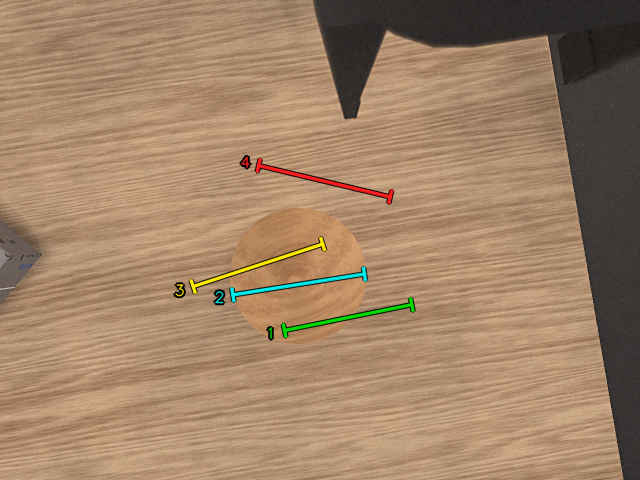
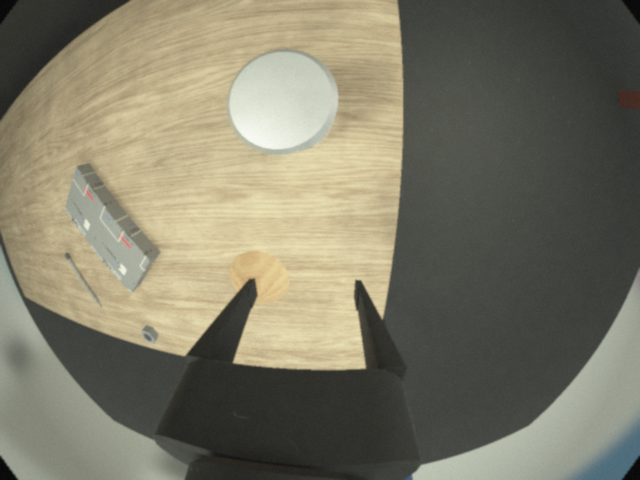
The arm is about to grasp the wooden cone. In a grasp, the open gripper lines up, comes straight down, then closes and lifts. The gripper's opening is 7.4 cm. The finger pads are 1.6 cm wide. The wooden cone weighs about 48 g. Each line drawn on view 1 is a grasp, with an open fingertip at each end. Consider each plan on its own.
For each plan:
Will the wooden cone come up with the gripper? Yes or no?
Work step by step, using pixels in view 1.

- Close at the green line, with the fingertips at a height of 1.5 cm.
Open fingertips: (284, 330) and (411, 304)
Way in: a finger hits the wooden cone at (280, 318).
Answer: No

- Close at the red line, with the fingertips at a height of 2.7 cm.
Open fingertips: (258, 165) and (390, 196)
Way in: clear.
Between the pads: nothing. They close 3.0 cm to the side of it.
Answer: No
